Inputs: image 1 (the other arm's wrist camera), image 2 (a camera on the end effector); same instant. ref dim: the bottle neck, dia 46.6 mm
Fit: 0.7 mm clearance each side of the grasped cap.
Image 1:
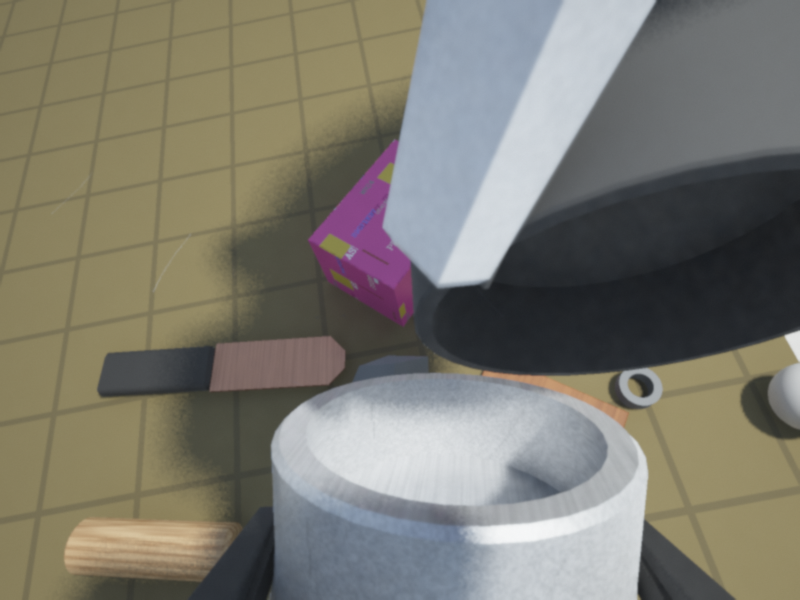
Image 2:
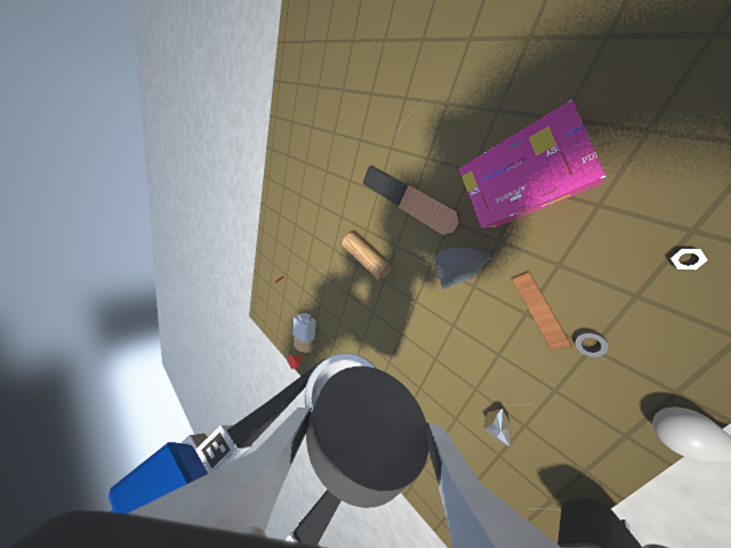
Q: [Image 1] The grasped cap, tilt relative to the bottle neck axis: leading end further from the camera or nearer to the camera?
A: Nearer

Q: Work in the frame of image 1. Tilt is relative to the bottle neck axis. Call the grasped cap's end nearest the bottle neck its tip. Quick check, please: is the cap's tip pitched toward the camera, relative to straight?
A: Yes

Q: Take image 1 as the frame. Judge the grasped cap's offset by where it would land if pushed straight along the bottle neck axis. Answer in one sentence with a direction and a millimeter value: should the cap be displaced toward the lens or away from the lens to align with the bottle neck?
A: It should be displaced 2 mm away from the lens.

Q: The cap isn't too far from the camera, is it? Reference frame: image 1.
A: No, it isn't.

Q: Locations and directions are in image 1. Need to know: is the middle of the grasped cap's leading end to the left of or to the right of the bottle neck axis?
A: Right

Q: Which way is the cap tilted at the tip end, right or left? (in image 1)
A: Right

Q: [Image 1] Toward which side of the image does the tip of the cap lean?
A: Right

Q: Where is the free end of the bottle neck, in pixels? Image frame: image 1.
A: [452, 423]

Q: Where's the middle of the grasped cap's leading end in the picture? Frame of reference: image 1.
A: [646, 311]

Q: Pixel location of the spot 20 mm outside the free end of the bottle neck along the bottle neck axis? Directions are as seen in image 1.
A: [456, 273]

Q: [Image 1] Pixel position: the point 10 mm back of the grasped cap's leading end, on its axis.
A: [625, 235]

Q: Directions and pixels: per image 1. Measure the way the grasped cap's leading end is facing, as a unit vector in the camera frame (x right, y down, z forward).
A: [0.04, 0.91, -0.41]

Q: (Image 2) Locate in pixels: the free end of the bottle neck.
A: [345, 394]

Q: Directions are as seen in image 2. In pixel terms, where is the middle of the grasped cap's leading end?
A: [360, 436]

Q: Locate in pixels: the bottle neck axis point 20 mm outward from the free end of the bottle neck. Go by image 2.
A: [342, 389]

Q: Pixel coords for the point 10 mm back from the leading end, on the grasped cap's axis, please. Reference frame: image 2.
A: [368, 425]

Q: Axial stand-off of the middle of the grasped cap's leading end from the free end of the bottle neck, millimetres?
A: 17 mm

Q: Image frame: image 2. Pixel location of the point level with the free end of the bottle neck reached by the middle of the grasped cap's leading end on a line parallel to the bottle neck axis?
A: [361, 435]

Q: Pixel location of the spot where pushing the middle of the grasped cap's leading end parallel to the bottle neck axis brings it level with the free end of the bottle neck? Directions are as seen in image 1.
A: [633, 451]

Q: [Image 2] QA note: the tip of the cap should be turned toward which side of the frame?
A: Right
